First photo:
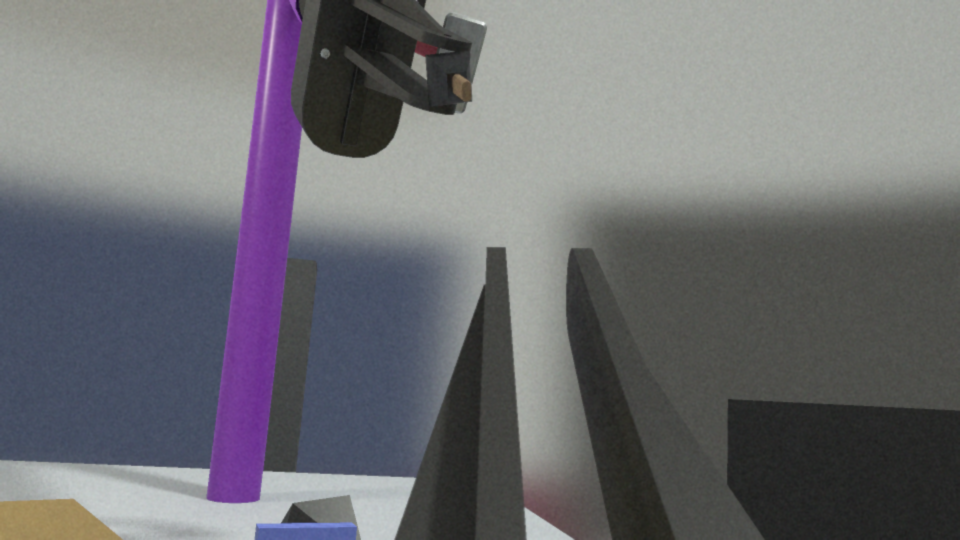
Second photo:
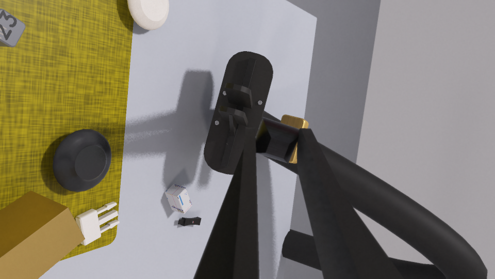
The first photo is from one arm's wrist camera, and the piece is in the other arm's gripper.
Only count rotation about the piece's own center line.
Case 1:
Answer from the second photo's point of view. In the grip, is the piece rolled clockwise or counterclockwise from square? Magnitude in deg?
clockwise, 18°
